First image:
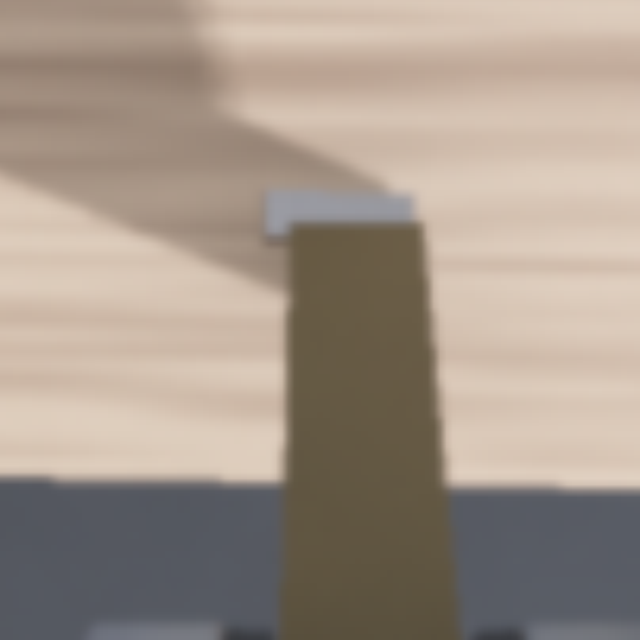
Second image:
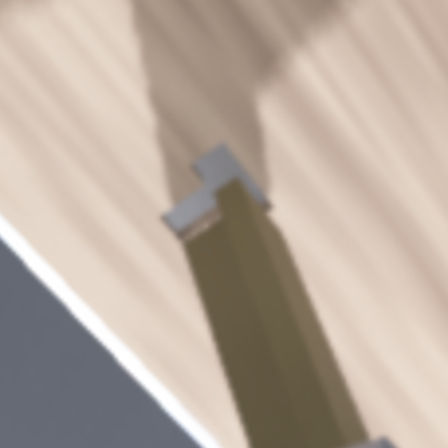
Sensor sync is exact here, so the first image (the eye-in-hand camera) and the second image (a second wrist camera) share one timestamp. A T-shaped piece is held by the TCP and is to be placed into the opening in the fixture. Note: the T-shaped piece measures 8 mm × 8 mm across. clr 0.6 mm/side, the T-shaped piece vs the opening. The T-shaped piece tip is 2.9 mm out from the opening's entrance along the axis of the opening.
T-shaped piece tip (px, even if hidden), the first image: (356, 280)
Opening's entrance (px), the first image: (339, 260)
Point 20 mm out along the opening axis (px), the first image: (328, 423)
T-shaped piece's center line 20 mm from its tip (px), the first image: (361, 458)
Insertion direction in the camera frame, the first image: [0.04, -0.41, 0.91]
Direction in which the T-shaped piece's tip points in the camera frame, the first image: [0.00, -0.44, 0.90]
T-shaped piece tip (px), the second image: (223, 225)
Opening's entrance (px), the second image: (209, 202)
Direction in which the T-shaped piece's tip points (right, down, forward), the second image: [-0.27, -0.55, 0.79]
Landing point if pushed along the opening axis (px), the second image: (217, 209)
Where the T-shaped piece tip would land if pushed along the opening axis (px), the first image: (357, 258)
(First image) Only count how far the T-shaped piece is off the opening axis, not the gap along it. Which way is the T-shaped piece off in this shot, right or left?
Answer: It's off to the right.
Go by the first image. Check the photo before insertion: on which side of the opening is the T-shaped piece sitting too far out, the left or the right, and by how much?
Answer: The right, 1 mm
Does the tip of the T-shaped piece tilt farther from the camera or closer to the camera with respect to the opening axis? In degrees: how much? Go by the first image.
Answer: 1 degree closer
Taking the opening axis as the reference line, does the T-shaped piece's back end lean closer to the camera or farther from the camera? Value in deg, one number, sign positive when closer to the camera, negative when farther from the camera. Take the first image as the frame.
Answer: -1
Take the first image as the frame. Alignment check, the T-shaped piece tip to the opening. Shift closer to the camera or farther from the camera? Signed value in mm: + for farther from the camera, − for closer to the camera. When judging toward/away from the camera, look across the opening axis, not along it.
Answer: 0
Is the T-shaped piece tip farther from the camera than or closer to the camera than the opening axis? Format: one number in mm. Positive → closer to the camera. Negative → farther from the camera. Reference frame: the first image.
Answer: 0
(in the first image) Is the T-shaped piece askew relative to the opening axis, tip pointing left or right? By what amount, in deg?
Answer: 2 degrees left
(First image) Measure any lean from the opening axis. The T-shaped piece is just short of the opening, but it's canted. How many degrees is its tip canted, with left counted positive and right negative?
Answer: +2°
